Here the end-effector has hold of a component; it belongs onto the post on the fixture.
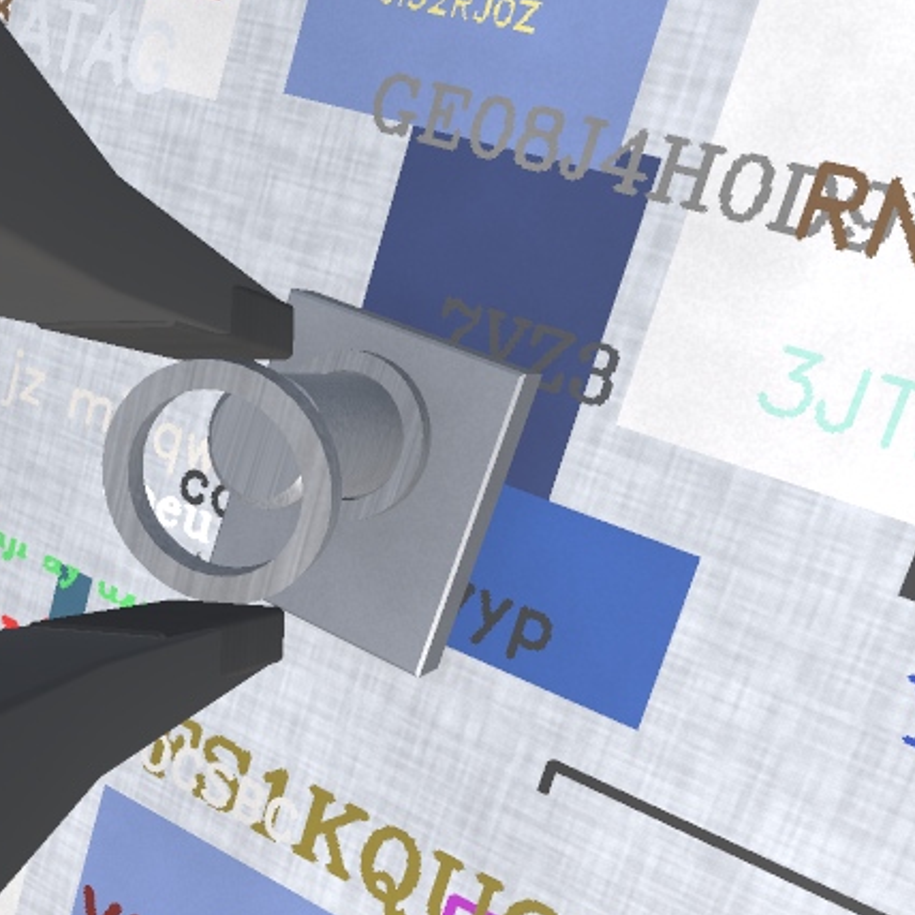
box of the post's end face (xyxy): [211, 384, 308, 498]
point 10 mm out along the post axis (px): [227, 444]
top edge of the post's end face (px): [253, 384]
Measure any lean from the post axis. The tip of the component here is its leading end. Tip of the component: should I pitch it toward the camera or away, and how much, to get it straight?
Toward, 6°
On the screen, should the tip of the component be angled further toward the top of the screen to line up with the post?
No
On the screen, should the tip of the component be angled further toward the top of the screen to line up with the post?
No
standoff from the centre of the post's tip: 43.3 mm
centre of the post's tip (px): [258, 441]
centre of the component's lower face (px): [226, 477]
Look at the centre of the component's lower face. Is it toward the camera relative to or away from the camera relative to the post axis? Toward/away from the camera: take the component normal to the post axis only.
toward
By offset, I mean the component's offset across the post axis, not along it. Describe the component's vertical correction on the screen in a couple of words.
Move it up
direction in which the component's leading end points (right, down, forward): [0.37, -0.25, 0.90]
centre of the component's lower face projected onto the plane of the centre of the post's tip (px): [371, 460]
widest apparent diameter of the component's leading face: 247 px
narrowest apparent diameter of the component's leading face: 216 px
